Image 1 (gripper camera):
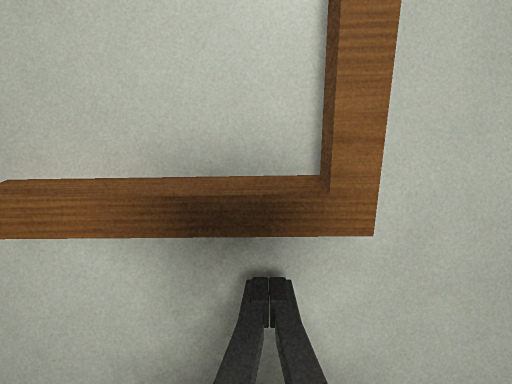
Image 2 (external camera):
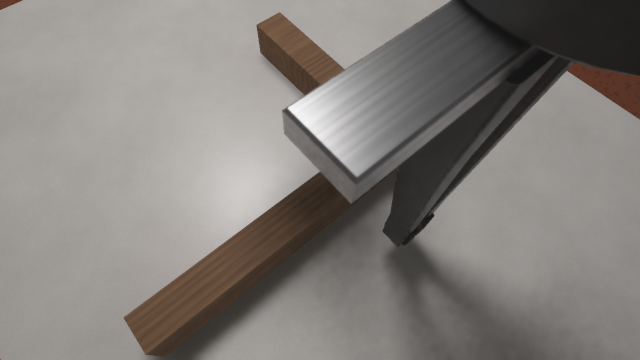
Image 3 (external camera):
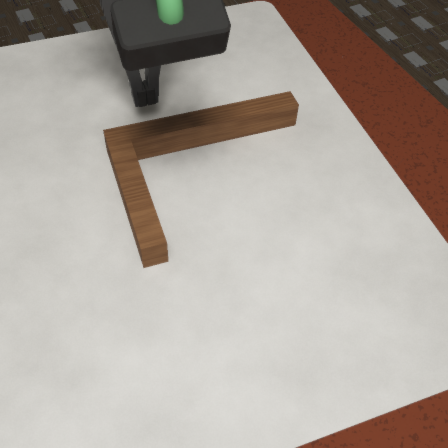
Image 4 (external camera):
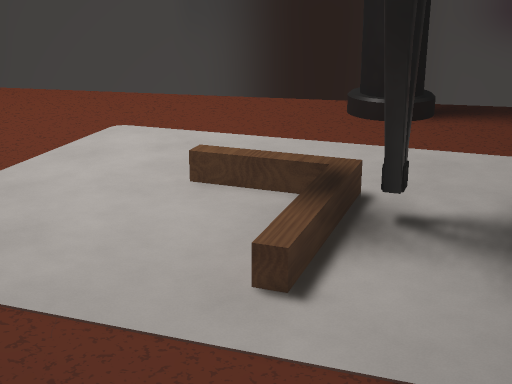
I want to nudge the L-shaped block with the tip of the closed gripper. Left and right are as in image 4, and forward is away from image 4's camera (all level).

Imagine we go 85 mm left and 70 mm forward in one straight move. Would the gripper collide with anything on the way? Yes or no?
Yes
